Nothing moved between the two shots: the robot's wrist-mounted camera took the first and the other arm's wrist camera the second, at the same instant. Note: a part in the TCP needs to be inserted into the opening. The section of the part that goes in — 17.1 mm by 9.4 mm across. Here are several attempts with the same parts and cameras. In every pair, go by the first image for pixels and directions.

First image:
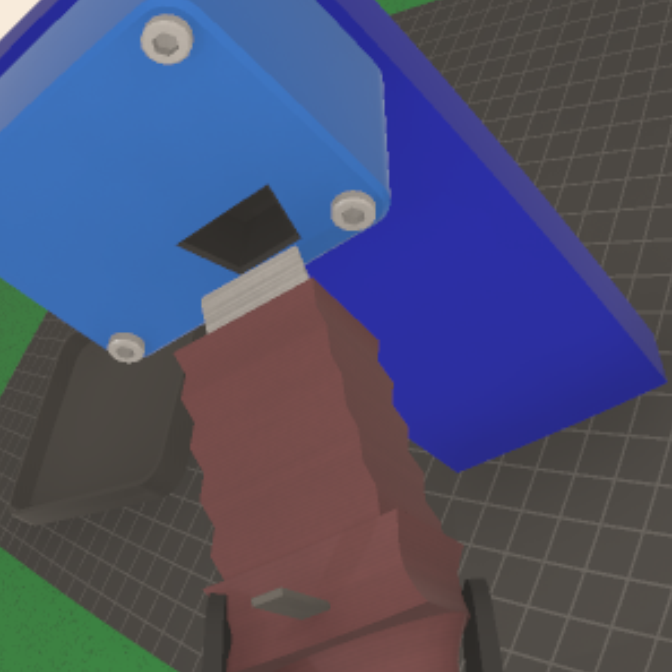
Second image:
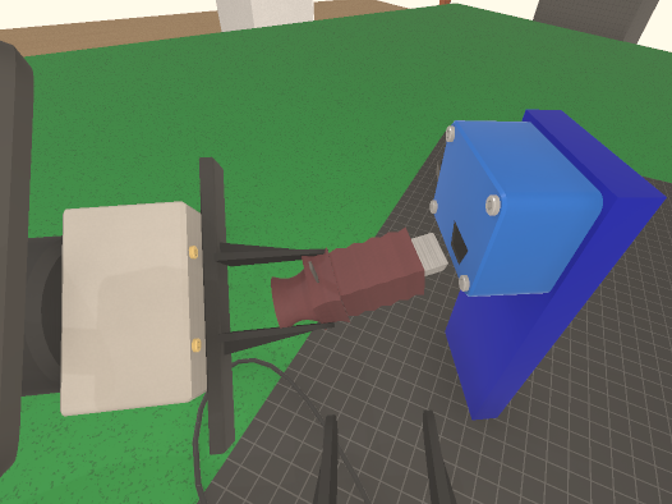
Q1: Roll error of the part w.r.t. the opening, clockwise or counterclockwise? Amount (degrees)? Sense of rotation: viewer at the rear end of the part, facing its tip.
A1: clockwise, 11°
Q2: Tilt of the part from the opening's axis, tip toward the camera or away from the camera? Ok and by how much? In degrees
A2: toward, 3°
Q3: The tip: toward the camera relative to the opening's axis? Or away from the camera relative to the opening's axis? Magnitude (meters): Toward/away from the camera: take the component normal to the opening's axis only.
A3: away, 0.003 m
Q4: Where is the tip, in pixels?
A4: (263, 285)
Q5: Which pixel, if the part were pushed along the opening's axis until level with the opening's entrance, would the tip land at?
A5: (266, 253)
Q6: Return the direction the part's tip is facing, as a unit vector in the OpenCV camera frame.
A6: [-0.25, -0.74, 0.63]

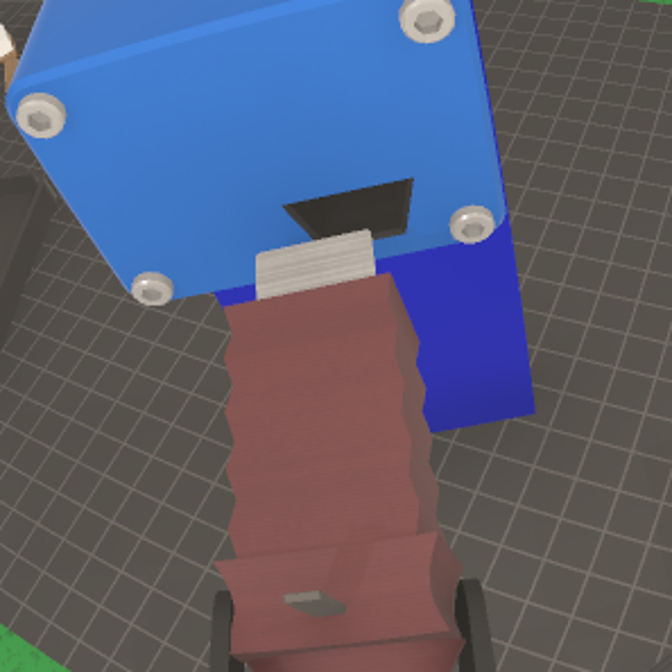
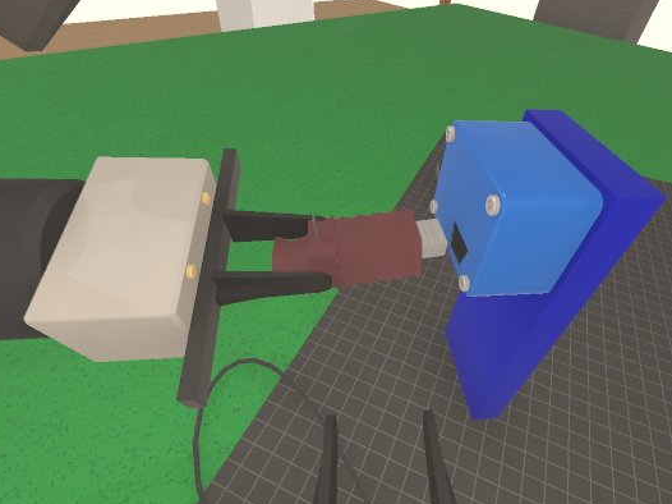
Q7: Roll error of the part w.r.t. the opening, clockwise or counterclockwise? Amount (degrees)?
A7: counterclockwise, 1°
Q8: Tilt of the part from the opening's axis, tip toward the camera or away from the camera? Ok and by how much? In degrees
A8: toward, 8°
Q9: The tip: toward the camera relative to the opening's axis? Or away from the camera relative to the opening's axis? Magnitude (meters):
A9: away, 0.003 m
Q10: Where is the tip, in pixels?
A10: (321, 257)
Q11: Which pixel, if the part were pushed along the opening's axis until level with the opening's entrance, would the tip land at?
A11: (320, 231)
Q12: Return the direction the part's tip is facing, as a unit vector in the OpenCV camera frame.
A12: [-0.08, -0.83, 0.56]
